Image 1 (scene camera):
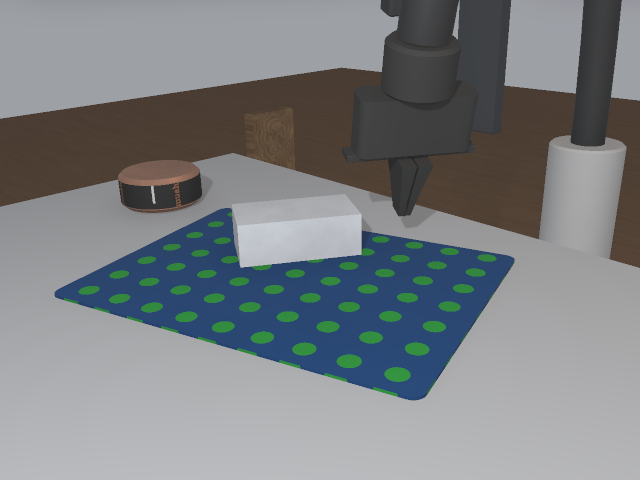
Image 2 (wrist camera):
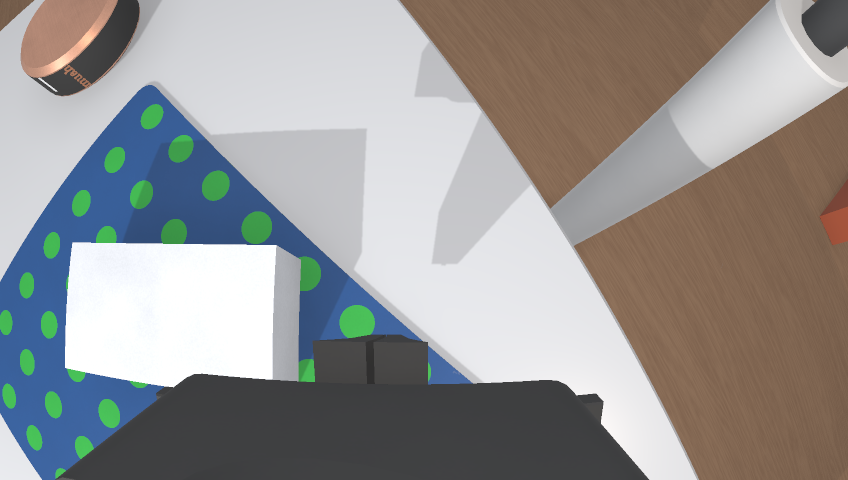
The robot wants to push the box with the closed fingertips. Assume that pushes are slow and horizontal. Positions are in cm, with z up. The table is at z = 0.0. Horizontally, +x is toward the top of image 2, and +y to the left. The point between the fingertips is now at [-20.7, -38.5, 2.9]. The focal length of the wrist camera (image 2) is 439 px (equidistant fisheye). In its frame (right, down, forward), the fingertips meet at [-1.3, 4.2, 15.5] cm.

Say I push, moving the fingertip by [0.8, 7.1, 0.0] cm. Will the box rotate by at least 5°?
No

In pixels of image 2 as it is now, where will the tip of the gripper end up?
[207, 325]

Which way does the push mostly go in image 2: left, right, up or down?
left

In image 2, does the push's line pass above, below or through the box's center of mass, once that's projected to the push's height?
Through it

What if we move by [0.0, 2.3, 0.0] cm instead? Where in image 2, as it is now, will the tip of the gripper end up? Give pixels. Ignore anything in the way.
[324, 353]

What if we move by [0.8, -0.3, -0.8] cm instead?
[397, 333]

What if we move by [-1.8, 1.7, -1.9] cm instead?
[347, 395]

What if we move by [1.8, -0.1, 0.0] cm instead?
[390, 306]

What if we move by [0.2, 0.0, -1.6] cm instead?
[389, 347]

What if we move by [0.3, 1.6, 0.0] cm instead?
[343, 345]
